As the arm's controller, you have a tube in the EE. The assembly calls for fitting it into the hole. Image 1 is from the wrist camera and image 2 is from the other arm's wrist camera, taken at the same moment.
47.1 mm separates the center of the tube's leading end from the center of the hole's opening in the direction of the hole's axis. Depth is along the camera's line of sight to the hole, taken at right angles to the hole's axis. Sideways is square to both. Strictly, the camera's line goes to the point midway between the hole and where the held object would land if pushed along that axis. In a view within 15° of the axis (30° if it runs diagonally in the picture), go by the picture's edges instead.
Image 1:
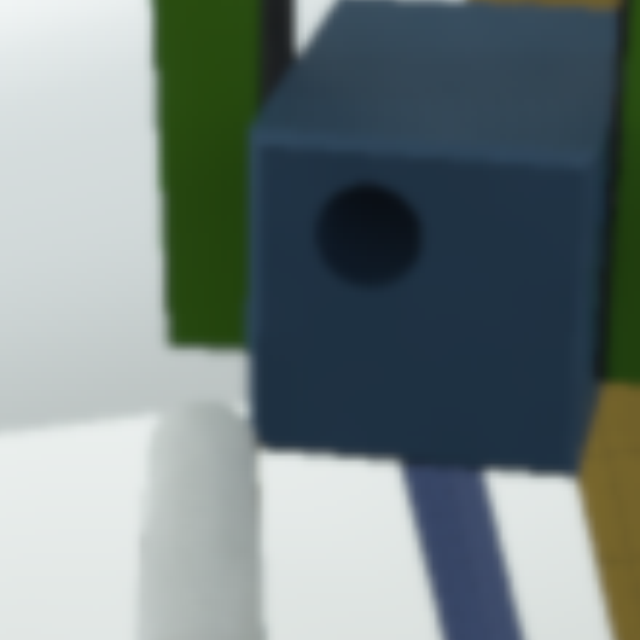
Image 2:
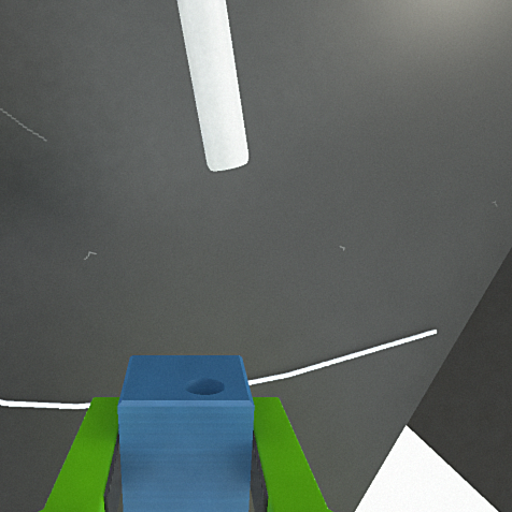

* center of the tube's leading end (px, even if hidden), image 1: x=202, y=449
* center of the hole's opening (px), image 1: x=368, y=236
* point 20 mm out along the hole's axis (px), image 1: x=326, y=321
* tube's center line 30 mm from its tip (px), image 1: x=201, y=598
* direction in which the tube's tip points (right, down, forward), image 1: [0.00, -0.40, 0.91]
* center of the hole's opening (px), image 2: x=204, y=386
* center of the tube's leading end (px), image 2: x=228, y=165
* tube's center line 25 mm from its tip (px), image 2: x=203, y=16
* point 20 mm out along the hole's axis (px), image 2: x=205, y=301
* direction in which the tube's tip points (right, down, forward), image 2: [0.21, 0.85, 0.48]
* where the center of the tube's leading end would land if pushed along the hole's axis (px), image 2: x=222, y=386
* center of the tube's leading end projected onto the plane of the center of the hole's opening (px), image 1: x=320, y=230
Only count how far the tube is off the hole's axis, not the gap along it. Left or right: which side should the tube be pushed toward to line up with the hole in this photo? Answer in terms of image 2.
left
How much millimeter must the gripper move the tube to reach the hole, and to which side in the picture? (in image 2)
4.1 mm to the left
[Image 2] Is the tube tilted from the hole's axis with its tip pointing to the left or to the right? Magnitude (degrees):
right, 12°
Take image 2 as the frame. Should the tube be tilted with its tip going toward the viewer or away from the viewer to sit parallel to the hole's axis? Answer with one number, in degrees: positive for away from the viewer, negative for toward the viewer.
-6
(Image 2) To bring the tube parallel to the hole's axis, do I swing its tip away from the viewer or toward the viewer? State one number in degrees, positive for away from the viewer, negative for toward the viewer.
-6
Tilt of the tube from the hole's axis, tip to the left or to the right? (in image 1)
left
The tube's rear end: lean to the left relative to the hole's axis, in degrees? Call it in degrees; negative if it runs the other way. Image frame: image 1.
-9
